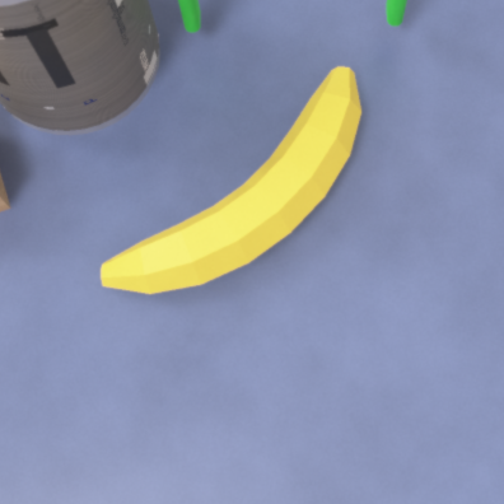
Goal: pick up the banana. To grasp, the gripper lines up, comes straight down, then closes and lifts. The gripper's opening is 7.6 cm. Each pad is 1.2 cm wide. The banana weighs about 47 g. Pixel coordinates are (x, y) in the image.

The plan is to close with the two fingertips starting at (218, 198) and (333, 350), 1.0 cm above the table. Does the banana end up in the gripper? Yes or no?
Yes
